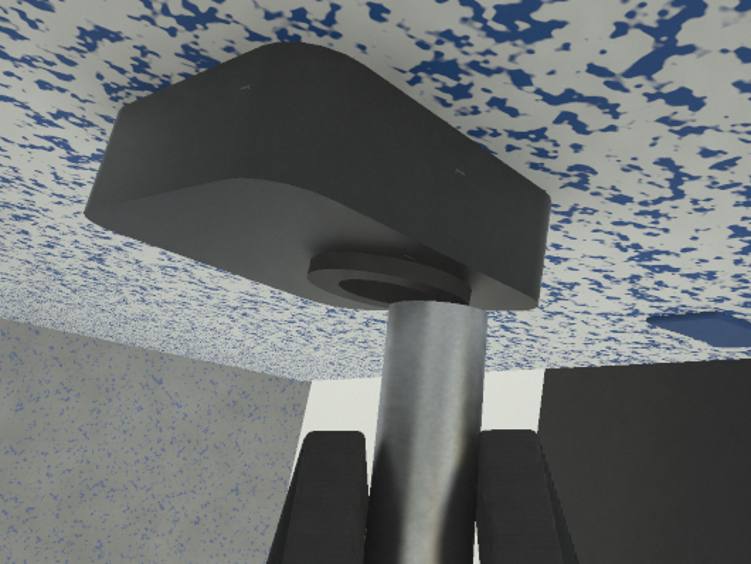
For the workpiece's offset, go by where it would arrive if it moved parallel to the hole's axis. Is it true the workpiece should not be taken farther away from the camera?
No

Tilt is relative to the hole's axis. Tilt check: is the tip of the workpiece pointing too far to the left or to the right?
left

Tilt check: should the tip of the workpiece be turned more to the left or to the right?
right

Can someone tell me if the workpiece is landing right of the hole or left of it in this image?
It's landing right of it.
